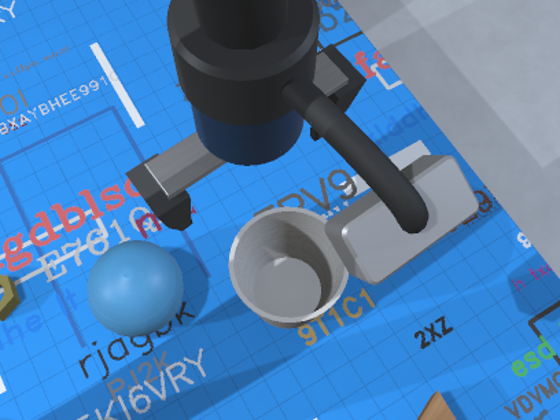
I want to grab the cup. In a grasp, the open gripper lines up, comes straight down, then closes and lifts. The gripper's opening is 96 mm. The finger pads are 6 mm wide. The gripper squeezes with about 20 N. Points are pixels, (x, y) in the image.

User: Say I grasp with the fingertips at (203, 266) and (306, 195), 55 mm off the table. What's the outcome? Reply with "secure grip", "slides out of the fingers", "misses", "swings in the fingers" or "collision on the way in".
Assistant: slides out of the fingers
